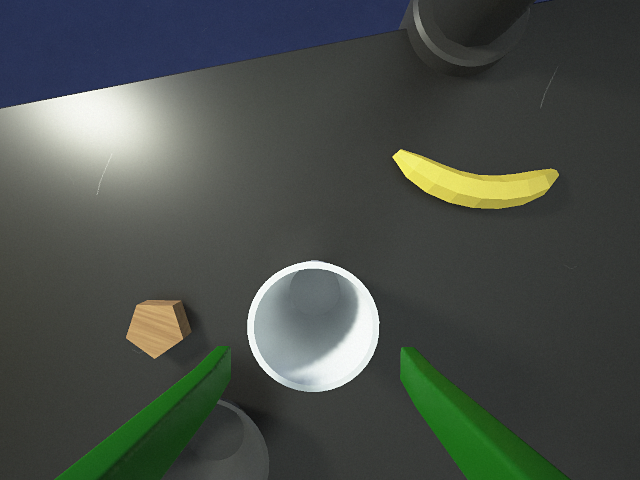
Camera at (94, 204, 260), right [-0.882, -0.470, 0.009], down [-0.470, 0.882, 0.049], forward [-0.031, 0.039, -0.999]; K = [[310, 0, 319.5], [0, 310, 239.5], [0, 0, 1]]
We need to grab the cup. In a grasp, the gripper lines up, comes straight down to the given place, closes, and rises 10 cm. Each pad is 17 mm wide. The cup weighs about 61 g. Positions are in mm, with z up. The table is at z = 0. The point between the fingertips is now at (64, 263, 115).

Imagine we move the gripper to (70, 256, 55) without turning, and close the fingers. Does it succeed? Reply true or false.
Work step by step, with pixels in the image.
Open fingertips: (252, 309) and (373, 310)
Their height above the table: 55 mm
Way in: clear.
The fingers overlap it by 42 mm from their tips.
Width at the pads: 65 mm
Once gripped, the pads press on it about 5° from head-on.
Weight: about 61 g
Center of mass: (314, 303), 2 mm horizontally from the middle of where it's gripped
The pads can hold that.
Answer: true

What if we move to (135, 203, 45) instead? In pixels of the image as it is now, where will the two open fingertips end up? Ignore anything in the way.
(207, 195) and (325, 196)

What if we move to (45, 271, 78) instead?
(270, 362) and (405, 362)
